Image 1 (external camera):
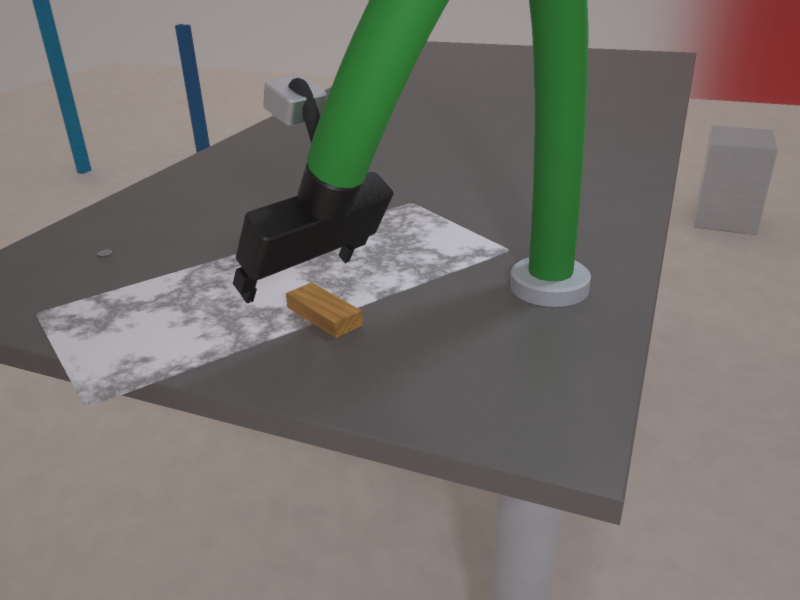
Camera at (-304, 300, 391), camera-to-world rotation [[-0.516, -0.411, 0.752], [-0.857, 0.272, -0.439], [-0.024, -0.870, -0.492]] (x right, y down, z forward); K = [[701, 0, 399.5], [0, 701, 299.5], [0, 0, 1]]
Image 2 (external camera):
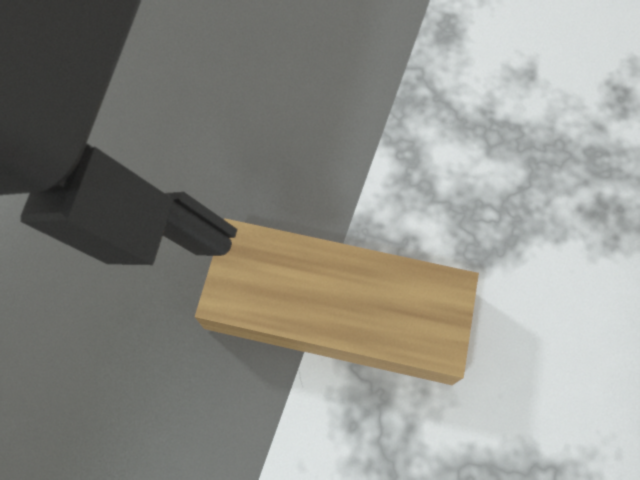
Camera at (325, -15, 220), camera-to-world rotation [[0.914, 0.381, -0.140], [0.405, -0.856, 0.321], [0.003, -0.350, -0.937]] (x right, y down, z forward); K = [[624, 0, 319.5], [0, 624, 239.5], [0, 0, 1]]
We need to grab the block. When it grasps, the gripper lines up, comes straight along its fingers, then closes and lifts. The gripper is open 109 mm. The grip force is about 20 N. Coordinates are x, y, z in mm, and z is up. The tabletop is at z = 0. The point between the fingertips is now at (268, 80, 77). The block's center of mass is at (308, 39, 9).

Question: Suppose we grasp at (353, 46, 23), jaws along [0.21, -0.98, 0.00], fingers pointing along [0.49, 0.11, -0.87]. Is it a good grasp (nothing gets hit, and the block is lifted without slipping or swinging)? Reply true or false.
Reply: false
